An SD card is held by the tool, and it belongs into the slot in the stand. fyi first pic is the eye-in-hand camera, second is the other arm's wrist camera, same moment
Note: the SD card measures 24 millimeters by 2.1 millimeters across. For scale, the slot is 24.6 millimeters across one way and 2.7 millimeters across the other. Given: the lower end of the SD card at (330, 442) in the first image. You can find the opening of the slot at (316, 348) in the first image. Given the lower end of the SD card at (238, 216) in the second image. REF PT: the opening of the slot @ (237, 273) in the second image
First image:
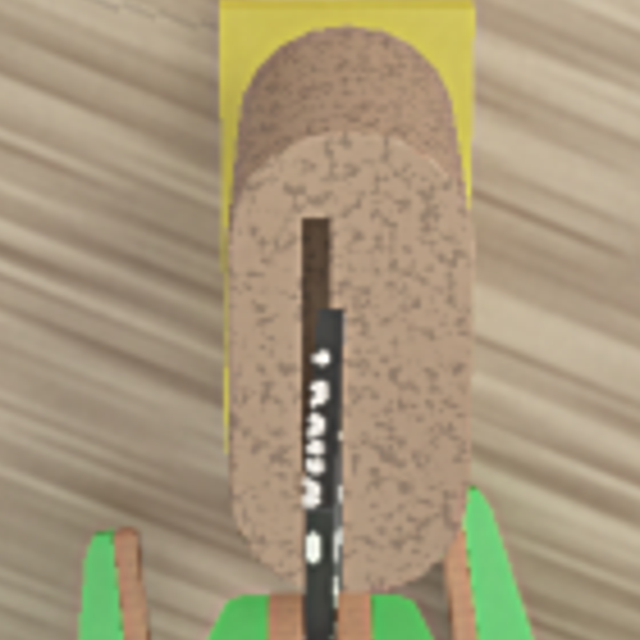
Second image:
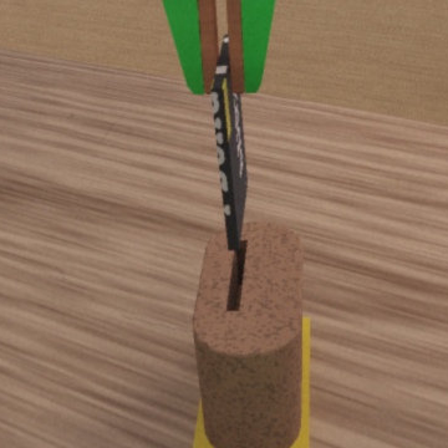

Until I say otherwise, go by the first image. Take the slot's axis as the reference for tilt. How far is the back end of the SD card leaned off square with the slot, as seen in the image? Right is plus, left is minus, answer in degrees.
-1.7°
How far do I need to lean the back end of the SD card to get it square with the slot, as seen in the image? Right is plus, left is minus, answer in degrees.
1.7°
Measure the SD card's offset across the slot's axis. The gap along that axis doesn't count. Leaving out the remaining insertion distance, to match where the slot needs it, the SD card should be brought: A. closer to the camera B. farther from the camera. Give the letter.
A
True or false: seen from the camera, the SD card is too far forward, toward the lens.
False
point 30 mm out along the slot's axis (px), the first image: (316, 522)
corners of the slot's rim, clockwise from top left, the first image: (301, 218), (332, 218), (331, 472), (301, 472)
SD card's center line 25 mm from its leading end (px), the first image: (321, 609)
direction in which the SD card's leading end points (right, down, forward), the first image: [0.03, -0.32, 0.95]
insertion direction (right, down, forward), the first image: [0.00, -0.32, 0.95]
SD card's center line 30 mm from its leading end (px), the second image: (224, 70)
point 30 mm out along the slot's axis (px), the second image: (229, 145)
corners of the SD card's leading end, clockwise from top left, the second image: (238, 185), (248, 184), (239, 251), (228, 251)
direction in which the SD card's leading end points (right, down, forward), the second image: [0.10, 0.78, 0.62]
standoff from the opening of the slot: 15.2 mm
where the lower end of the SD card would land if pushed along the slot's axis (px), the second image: (242, 277)
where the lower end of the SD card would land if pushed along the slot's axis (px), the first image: (329, 360)
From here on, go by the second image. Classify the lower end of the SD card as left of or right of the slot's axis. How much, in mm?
right, 1.0 mm
